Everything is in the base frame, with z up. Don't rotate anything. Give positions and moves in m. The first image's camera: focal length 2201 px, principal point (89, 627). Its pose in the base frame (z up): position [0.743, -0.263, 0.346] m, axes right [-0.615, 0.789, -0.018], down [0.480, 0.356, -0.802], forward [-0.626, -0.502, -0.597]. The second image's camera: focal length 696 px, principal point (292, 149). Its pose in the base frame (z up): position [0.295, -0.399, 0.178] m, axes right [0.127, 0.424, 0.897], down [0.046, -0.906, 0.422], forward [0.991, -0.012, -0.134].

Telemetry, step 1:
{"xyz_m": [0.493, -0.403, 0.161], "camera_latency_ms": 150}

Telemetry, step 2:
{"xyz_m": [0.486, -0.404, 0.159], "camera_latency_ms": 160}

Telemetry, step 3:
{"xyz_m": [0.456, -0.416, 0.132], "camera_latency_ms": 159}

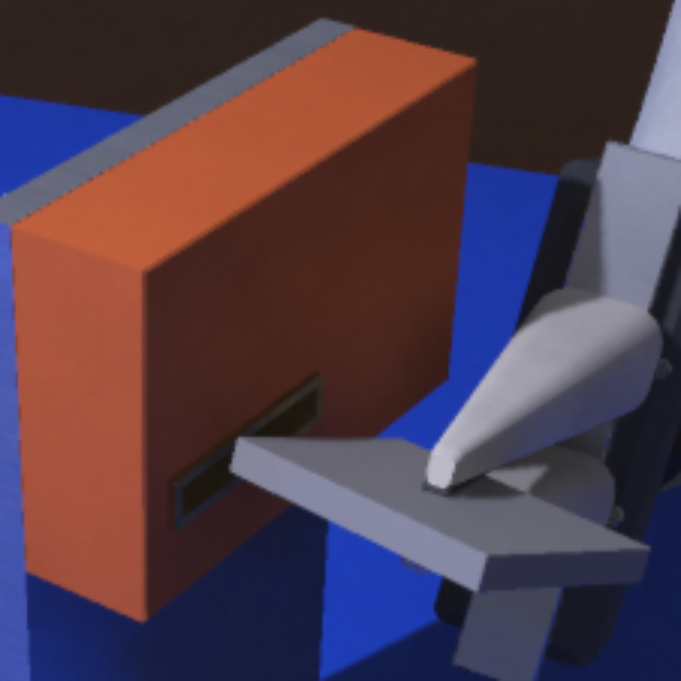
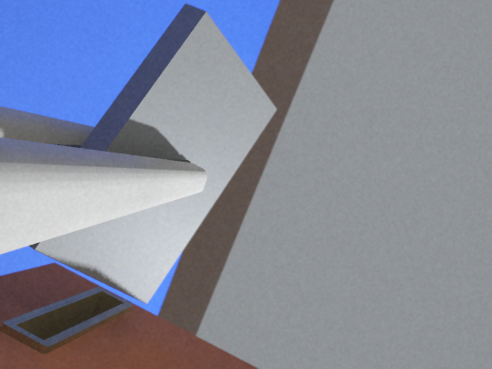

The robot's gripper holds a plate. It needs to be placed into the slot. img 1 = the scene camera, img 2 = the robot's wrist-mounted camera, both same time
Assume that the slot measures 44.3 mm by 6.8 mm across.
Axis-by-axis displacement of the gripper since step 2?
[-0.030, -0.012, -0.027]
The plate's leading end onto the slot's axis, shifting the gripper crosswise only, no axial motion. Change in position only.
[0.006, 0.000, 0.000]
